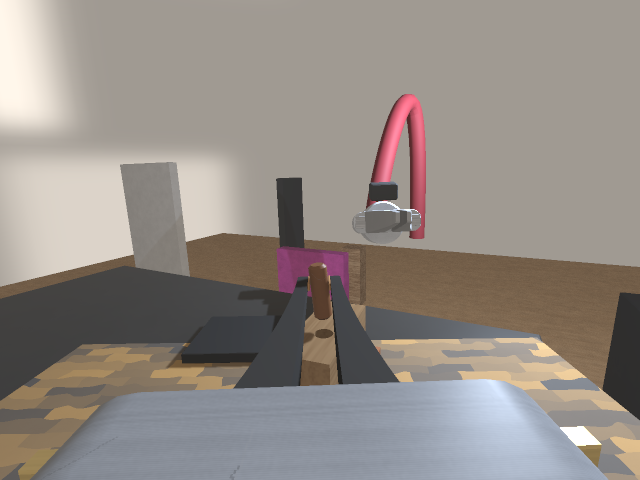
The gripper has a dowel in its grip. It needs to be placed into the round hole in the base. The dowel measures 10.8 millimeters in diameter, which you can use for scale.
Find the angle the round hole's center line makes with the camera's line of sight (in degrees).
61.8°

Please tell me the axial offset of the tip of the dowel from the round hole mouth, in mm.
7.3 mm

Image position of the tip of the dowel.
[323, 317]

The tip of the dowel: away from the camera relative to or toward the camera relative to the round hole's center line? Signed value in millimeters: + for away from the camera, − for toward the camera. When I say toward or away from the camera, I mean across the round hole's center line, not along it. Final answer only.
6.5

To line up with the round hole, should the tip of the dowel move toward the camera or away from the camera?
toward

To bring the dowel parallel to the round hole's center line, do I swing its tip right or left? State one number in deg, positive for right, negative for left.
-5.2

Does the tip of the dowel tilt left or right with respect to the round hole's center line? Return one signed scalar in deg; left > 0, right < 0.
-5.2

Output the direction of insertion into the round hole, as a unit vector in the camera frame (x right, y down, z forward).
[0.02, 0.98, 0.21]

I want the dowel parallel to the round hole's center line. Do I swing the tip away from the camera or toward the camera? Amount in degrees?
away, 0.3°

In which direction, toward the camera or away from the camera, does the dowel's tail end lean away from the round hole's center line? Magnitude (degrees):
away, 0.3°

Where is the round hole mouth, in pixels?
[323, 333]

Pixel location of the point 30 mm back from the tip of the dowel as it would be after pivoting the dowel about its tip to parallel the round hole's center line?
[322, 269]

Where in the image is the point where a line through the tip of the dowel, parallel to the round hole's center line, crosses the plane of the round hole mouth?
[323, 328]

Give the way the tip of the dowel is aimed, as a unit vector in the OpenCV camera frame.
[0.11, 0.97, 0.21]

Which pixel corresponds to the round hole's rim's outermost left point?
[314, 333]

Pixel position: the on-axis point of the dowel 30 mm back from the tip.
[317, 269]

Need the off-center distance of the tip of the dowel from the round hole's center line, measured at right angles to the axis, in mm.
6.5 mm
